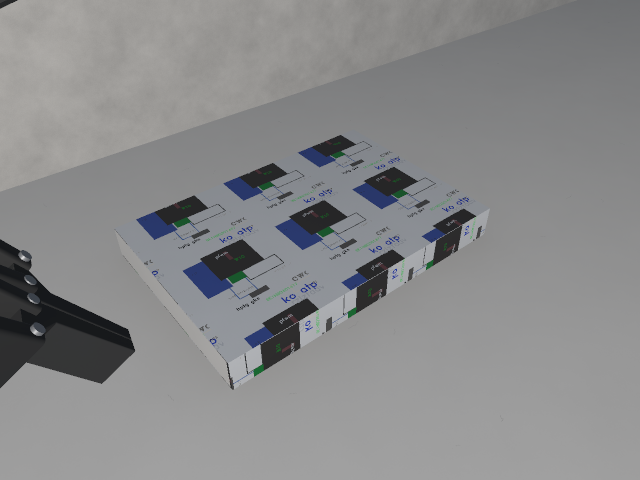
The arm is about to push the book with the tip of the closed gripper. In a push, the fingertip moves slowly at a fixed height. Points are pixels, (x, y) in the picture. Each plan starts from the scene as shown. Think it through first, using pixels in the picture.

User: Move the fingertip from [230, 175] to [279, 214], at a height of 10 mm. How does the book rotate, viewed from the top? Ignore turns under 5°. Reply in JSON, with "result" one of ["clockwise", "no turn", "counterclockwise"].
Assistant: Center of mass: [306, 231]
Looking along the push, its line passes 2 mm right of the center of mass.
That leaves almost no lever to turn it.
Answer: {"result": "no turn"}

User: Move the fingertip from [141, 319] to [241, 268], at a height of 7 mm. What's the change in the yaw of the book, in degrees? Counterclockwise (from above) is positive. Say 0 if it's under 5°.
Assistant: Center of mass: [306, 231]
Looking along the push, its line passes 1 mm left of the center of mass.
That leaves almost no lever to turn it.
Answer: 0

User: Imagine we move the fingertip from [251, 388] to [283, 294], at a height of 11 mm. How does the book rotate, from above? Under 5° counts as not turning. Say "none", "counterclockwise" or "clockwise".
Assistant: Center of mass: [306, 231]
Looking along the push, its line passes 1 mm left of the center of mass.
The fingertip meets that side 50° from head-on, so it slides along it, and the force ends up left of the center of mass.
That turns it clockwise.
Answer: clockwise

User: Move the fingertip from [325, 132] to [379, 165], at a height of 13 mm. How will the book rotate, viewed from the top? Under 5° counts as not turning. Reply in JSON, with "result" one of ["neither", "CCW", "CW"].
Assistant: Center of mass: [306, 231]
Looking along the push, its line passes 97 mm left of the center of mass.
Pushing on the left turns it clockwise.
Answer: {"result": "CW"}

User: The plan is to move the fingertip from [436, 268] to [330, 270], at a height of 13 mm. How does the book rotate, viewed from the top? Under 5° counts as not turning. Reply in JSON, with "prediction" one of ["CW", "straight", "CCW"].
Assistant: Center of mass: [306, 231]
Looking along the push, its line passes 42 mm left of the center of mass.
Pushing on the left turns it clockwise.
Answer: {"prediction": "CW"}
